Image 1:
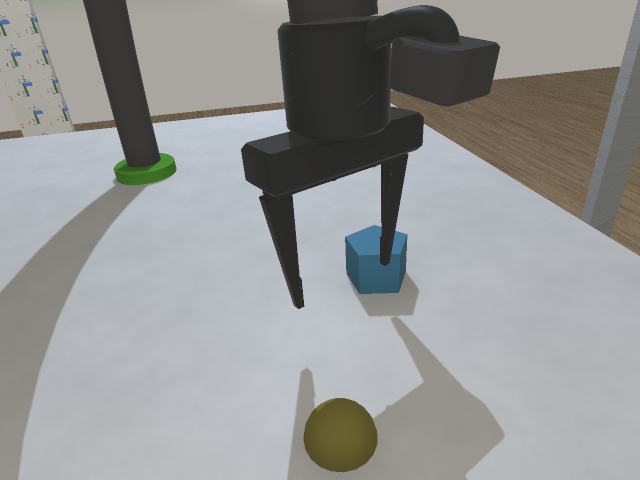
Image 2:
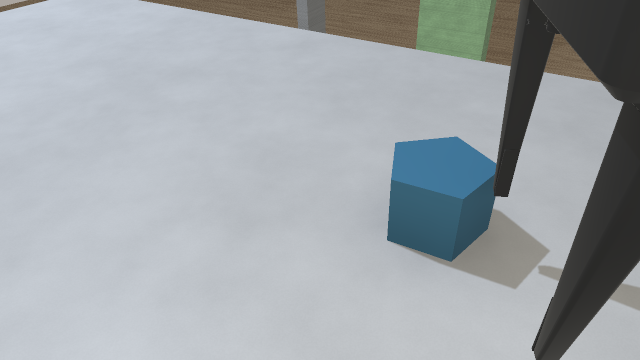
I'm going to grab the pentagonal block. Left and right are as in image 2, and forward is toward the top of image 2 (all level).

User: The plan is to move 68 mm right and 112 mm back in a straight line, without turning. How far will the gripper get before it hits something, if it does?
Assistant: All the way
